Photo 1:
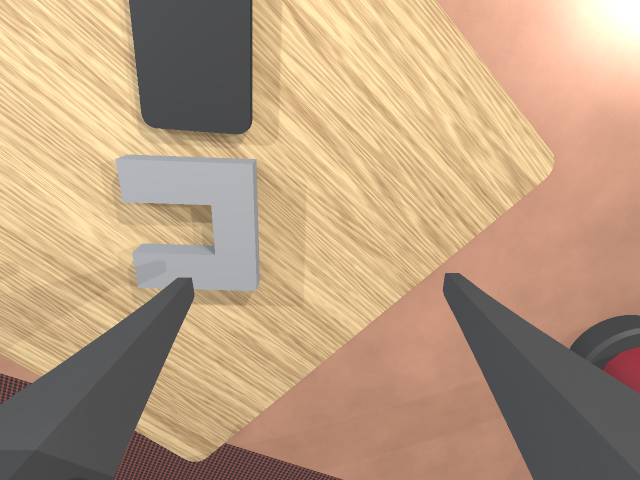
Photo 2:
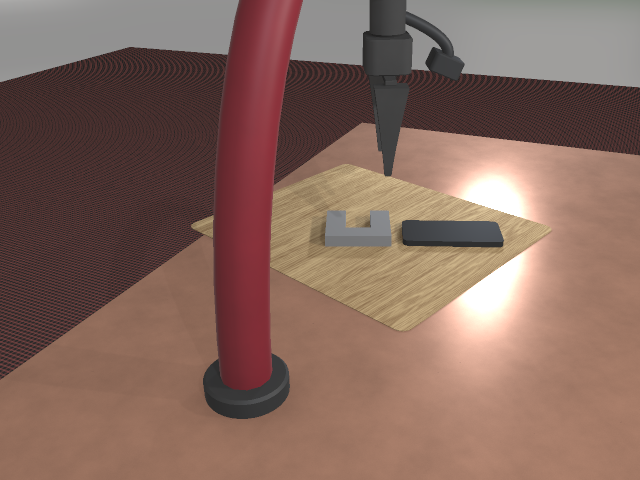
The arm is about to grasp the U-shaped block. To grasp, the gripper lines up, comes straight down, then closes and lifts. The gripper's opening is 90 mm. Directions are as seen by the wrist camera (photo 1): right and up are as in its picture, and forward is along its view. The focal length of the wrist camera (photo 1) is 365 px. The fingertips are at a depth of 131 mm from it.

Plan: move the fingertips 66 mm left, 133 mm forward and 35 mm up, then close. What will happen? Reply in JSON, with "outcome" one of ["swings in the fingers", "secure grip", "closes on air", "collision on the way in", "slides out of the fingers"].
{"outcome": "secure grip"}

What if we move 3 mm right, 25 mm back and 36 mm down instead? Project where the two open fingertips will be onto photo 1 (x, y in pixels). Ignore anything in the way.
(172, 420) and (483, 415)

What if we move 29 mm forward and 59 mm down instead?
(216, 413) and (421, 409)

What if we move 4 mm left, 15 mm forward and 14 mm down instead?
(195, 317) and (420, 313)

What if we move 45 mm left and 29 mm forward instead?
(114, 277) and (319, 274)
